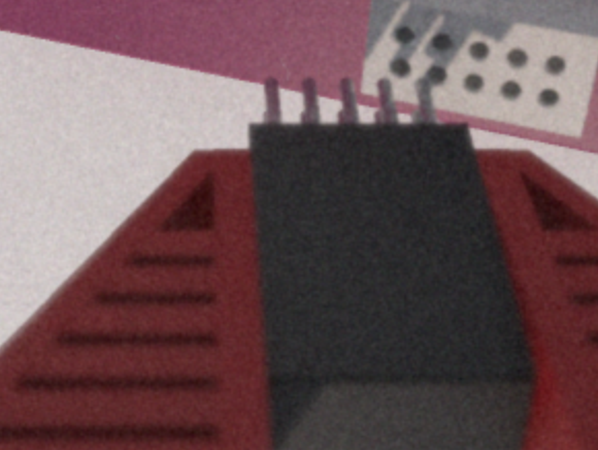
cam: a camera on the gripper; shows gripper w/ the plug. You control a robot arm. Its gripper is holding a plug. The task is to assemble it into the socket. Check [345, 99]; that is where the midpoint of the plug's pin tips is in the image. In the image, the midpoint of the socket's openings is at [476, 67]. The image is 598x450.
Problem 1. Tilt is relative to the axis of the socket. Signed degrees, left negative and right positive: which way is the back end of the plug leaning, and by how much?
+19°
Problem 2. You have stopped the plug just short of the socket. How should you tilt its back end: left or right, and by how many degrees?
Left, 19°
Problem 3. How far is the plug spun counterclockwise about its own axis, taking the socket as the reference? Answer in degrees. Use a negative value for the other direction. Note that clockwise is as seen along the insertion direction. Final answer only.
1
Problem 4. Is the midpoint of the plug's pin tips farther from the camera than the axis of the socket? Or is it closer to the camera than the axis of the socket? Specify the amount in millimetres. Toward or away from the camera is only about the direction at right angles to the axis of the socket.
farther, 4.3 mm
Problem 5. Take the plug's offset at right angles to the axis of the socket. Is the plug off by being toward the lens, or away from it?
Away from the lens, 4.3 mm.
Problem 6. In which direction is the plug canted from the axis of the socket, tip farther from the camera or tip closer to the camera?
farther
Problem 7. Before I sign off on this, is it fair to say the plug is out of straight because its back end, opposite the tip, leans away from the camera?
No
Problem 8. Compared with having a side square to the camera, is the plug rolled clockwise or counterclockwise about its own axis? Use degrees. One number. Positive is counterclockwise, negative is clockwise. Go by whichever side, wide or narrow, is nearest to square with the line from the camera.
-11
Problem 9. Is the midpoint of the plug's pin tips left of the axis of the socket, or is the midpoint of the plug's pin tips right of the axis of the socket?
left
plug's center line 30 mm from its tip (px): [394, 411]
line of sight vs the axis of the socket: 31°
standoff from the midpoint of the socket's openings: 3.5 mm
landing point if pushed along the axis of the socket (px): [357, 74]
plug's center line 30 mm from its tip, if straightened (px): [198, 393]
